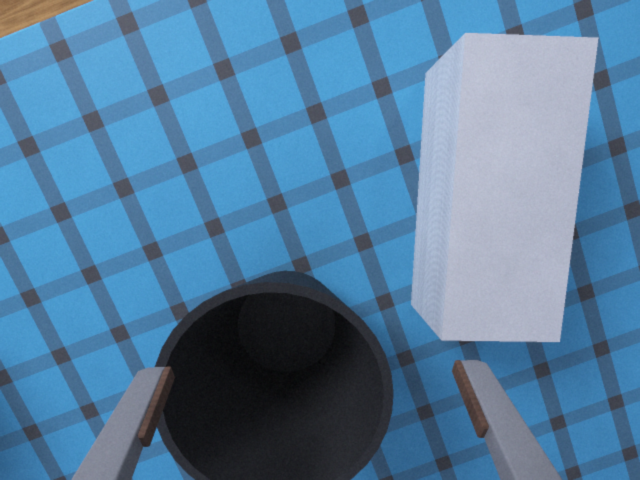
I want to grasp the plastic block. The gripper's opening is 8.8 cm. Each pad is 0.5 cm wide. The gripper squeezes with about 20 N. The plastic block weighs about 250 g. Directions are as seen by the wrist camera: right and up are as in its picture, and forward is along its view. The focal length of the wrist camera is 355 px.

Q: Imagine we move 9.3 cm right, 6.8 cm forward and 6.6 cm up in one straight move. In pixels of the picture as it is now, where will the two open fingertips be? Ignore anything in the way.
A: [414, 190] and [586, 188]

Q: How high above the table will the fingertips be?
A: 0.6 cm

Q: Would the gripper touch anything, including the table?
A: Yes.

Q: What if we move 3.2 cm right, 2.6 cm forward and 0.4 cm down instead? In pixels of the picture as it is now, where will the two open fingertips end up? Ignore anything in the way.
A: [284, 356] and [510, 351]

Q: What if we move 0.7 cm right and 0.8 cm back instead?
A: [187, 380] and [486, 374]
